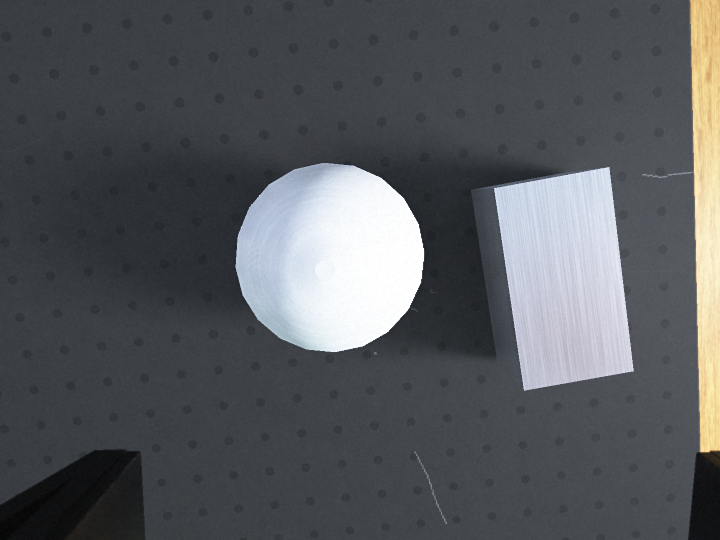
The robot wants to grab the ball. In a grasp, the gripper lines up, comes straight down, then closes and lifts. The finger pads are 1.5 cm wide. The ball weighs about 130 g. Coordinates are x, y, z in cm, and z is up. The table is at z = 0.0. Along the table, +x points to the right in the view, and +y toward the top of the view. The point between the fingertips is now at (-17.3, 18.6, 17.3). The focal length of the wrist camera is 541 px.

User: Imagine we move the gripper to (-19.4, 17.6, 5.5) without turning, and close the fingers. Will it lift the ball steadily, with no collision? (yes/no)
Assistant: no

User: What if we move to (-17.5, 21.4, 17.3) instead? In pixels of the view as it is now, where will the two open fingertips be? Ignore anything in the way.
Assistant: (118, 317) and (689, 320)
